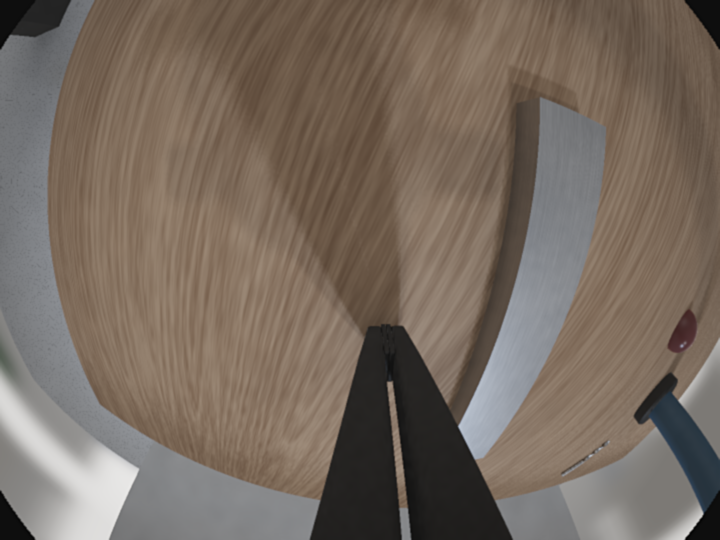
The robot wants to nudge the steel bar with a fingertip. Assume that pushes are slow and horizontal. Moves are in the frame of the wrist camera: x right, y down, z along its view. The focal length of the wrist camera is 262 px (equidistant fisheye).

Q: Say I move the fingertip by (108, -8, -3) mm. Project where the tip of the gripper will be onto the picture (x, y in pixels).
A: (589, 306)

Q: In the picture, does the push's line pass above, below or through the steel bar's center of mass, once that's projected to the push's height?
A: Above it

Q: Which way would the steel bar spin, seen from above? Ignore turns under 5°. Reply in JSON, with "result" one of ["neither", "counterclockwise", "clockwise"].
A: {"result": "clockwise"}

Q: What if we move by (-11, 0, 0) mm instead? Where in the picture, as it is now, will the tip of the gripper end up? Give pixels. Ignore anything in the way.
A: (356, 339)
